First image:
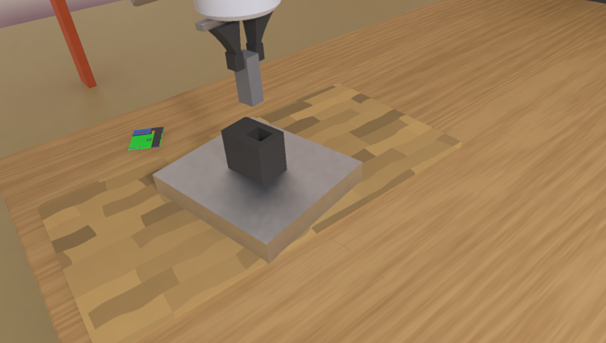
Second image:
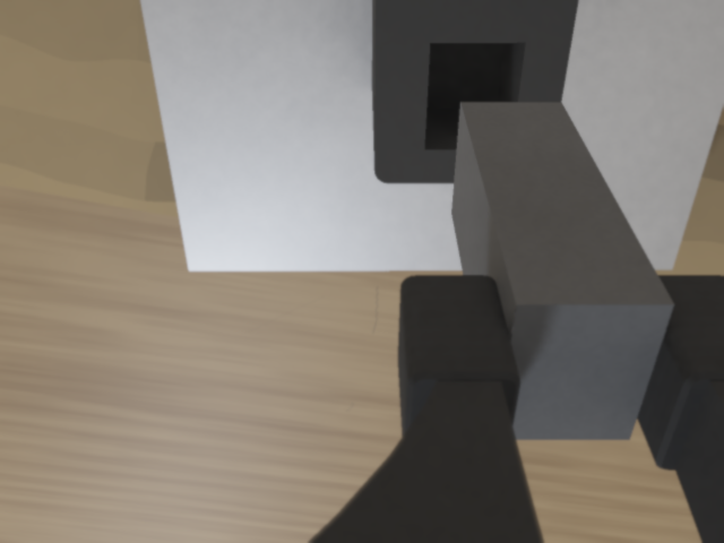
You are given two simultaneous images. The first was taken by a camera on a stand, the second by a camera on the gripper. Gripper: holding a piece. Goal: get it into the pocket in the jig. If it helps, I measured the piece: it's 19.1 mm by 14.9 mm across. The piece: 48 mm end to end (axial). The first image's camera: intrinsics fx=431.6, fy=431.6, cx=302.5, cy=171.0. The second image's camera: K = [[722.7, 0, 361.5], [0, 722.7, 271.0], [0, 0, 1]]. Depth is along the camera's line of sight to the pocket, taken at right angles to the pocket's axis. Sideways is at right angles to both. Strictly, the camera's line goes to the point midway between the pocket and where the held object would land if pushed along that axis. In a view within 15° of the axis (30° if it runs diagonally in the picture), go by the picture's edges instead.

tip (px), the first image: (251, 101)
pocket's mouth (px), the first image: (259, 134)
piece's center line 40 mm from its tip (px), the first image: (245, 61)
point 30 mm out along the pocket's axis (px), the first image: (255, 107)
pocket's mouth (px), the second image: (472, 98)
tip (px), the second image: (503, 160)
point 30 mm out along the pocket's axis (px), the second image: (495, 170)
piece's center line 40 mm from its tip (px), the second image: (560, 329)
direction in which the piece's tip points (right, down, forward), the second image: [0.00, -0.59, 0.81]
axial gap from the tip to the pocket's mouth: 35.5 mm
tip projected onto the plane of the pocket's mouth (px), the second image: (474, 75)
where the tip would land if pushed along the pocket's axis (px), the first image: (255, 132)

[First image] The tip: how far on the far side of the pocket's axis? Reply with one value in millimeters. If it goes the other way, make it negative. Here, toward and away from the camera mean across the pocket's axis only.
3.6

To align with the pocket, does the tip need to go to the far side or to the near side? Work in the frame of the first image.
near side

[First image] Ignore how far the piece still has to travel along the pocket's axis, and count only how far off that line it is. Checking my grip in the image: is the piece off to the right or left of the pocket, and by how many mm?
Left, 3.2 mm

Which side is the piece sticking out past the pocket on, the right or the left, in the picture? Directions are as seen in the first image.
left
